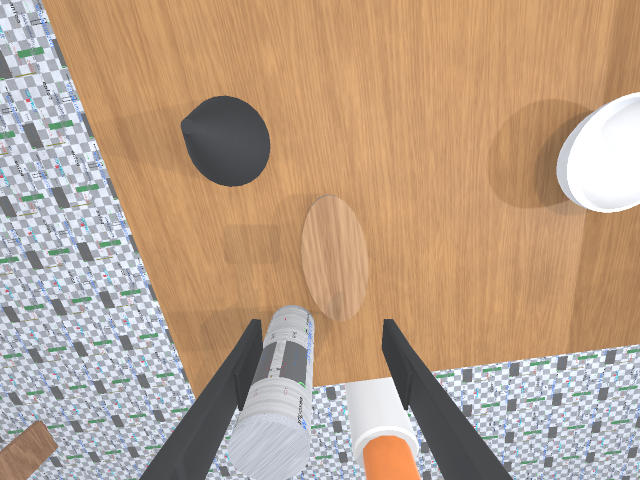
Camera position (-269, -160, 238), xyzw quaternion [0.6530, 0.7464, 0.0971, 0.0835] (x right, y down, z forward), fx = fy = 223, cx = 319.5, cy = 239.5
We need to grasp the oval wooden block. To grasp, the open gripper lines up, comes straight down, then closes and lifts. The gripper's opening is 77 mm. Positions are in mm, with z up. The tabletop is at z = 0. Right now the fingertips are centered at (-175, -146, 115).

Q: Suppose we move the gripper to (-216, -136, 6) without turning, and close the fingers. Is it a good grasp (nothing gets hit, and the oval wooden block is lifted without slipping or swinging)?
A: Yes

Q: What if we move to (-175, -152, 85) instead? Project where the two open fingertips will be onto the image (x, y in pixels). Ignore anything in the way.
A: (264, 307) and (364, 307)

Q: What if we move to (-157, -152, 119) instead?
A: (248, 360) and (368, 359)

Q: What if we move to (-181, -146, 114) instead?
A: (263, 324) and (383, 324)

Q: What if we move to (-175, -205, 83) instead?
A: (196, 297) and (295, 297)
